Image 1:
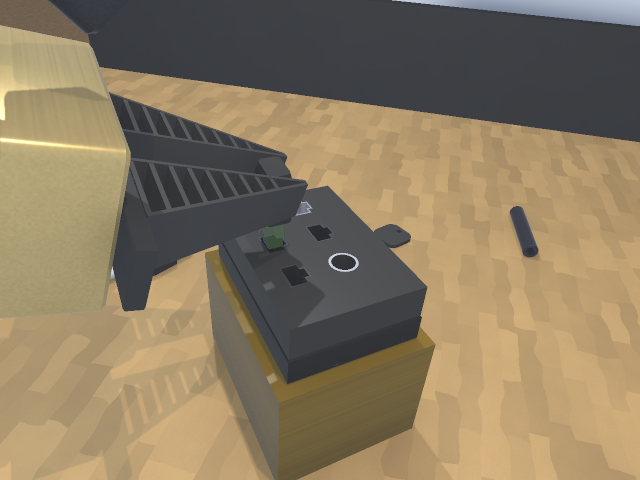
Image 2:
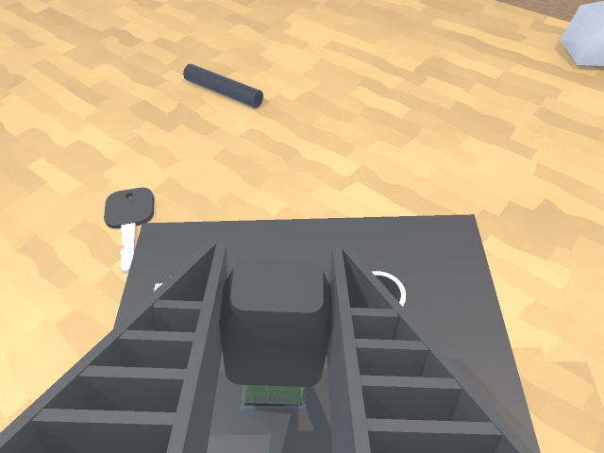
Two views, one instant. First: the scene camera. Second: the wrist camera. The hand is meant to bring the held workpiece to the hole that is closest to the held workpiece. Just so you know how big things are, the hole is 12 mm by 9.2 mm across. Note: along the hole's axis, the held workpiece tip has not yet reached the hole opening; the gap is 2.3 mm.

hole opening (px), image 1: (272, 243)
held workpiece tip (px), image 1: (270, 239)
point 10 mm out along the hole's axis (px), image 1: (272, 225)
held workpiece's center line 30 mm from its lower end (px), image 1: (273, 184)
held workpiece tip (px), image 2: (273, 388)
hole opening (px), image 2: (273, 389)
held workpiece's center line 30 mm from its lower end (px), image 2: (276, 314)
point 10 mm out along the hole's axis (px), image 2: (269, 368)
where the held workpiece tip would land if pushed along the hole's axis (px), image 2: (274, 393)
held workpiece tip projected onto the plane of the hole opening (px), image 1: (270, 244)

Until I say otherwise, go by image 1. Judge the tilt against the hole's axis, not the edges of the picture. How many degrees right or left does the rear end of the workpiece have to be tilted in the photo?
2° left.

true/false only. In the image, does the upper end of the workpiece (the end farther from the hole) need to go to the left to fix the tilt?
true

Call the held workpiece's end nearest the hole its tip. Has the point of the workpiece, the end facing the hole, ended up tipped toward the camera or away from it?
Away from it
